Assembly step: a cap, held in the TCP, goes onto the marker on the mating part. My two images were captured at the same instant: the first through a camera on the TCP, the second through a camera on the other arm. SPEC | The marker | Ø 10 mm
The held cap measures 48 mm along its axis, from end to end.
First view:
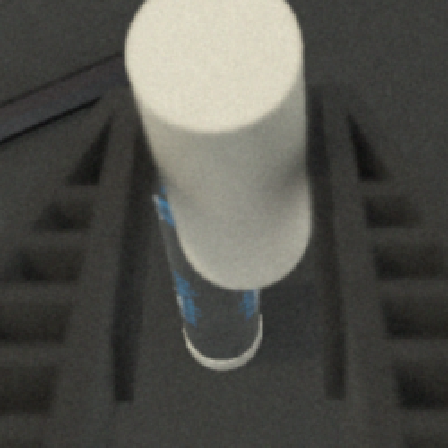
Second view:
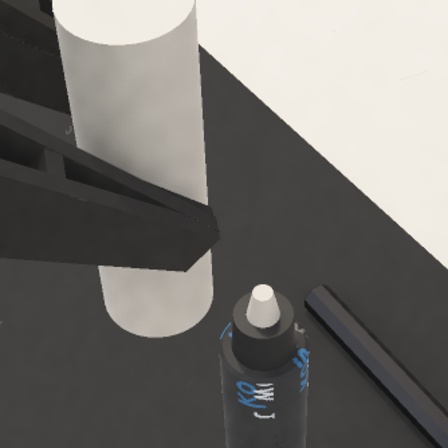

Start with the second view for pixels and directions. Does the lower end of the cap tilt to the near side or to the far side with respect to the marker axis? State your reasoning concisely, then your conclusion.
If it were straight, the cap would be seen about 37° from end-on
It's seen about 40° from end-on
Its tail end leans 40 - 37 = 3° to the far side, so its lower end points to the near side
=> near side
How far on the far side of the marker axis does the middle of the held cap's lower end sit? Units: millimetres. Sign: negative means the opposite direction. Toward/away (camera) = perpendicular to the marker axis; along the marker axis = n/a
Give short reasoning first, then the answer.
The second view: lower end at (158, 295), marker at (262, 292)
The first view: lower end at (244, 225), marker at (197, 131)
Let g be the gap along the axis, d the offset away from the second view's camera, and s the offset to the right in the second view
s ≈ -14.4 mm
In the second view it looks 0.0 mm out along the axis: 0.6 g + 0.79 d + 0.05 s = 0.0
In the first view it looks 3.8 mm across the axis (right is positive): -0.97 d + 0.24 s = 3.8
Solving: g = 11.0 mm, d = -7.5 mm
=> -7.5
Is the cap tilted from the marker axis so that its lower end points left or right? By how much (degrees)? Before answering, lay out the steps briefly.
Lower end at (158, 295)
30 mm back along its center line: (139, 127)
If it were straight, that would be at (136, 134)
The difference has a component of 3.1 px right
At about 8.83 px/mm, that's 3.1 / 8.83 = 0.4 mm
Its tail end leans asin(0.4 / 30) = 1° that way, so its lower end points left
=> left, 1°
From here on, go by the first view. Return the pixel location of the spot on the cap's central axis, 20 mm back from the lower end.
(233, 163)
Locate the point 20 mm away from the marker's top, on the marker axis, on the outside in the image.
(188, 68)
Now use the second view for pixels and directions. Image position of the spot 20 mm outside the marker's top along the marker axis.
(260, 199)
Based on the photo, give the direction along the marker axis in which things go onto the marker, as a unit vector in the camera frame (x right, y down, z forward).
[0.05, 0.53, 0.85]
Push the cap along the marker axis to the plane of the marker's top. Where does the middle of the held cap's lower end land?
(165, 342)
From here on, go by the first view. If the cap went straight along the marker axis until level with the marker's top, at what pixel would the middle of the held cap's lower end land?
(246, 252)
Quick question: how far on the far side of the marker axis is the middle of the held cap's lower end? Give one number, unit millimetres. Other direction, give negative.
-15.6
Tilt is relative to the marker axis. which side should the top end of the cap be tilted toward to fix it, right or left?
right
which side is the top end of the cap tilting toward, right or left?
left
